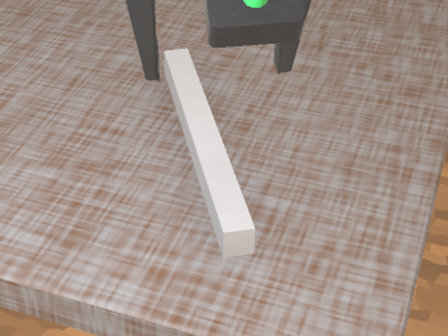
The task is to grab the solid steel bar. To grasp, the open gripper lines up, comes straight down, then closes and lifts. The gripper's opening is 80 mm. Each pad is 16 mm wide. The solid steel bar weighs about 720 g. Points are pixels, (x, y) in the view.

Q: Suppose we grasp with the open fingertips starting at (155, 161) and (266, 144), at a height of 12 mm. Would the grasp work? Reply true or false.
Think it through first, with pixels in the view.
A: Way in: clear.
The fingers overlap it by 9 mm from their tips.
Width at the pads: 20 mm
Once gripped, the pads press on it head-on.
Weight: about 720 g
Center of mass: (202, 138), 22 mm horizontally from the middle of where it's gripped
The pads can hold that.
Answer: true
